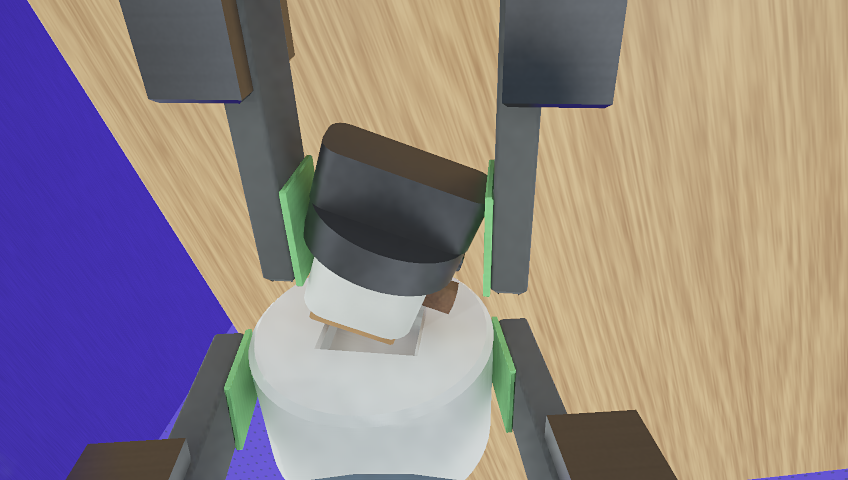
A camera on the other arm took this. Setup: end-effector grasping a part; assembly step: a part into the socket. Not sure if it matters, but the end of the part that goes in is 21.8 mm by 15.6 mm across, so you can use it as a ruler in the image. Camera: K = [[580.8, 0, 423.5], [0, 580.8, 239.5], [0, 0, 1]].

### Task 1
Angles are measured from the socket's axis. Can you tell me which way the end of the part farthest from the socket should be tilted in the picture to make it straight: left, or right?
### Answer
Left
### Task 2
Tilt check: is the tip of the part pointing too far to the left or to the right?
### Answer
left
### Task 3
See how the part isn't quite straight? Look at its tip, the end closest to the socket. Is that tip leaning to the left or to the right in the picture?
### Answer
Left
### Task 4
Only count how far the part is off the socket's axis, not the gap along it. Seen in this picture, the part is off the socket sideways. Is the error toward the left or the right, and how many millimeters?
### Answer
Toward the left, 3.6 mm
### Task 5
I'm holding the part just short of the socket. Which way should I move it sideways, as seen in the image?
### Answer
Right.
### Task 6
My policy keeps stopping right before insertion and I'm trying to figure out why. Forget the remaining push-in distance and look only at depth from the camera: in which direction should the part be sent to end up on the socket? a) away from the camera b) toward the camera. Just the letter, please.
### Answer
b
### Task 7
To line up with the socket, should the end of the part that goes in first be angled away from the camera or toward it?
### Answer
toward
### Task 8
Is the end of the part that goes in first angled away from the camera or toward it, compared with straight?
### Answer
away
